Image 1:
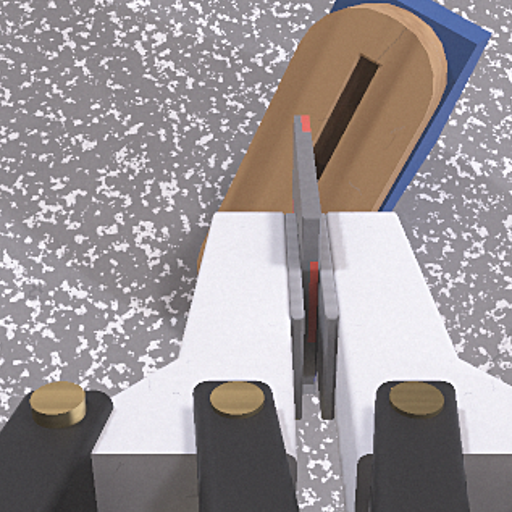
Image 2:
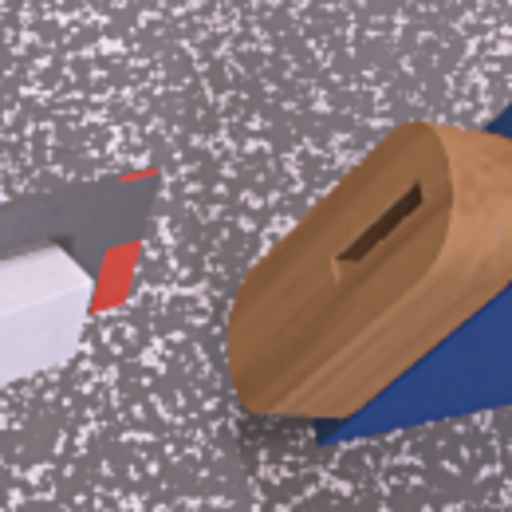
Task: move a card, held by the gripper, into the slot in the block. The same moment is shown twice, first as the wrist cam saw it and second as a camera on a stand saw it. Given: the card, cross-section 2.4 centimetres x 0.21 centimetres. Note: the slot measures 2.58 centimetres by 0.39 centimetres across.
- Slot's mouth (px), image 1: (337, 122)
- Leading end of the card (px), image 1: (299, 193)
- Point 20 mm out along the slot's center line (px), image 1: (305, 143)
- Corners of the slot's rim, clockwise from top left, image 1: (360, 55), (378, 66), (315, 185), (298, 175)
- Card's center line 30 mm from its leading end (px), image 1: (308, 301)
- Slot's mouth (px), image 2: (375, 230)
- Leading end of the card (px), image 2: (139, 235)
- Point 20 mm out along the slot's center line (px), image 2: (265, 215)
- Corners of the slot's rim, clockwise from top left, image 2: (332, 258), (416, 179), (421, 201), (336, 279)
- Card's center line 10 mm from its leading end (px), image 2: (81, 251)
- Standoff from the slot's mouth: 0.042 m
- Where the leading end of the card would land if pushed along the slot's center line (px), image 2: (383, 265)
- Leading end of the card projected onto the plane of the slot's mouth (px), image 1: (367, 139)
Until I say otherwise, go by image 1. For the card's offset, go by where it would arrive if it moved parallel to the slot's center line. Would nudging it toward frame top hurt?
No
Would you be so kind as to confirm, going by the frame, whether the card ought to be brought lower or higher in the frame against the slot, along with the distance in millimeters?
Higher, 3 mm
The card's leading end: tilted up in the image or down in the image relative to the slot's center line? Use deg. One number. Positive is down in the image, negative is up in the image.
-10
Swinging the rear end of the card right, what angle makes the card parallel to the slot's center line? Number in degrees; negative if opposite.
-19
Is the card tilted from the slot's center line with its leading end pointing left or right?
Left
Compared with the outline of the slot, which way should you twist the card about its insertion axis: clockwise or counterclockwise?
Twist it clockwise.
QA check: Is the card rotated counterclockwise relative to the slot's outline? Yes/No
Yes
